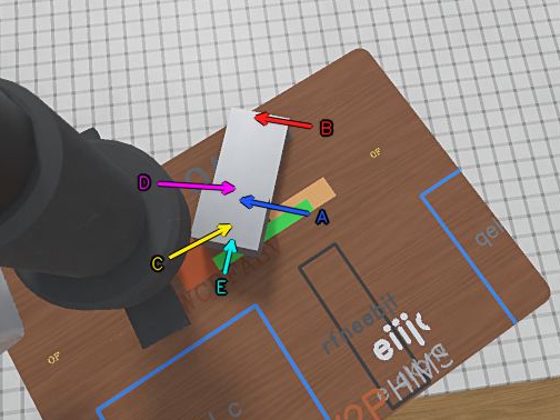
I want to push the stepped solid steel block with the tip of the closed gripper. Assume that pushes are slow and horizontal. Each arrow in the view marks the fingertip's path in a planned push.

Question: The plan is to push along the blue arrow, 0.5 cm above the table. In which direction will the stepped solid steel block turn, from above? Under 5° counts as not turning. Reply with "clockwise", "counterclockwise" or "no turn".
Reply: no turn
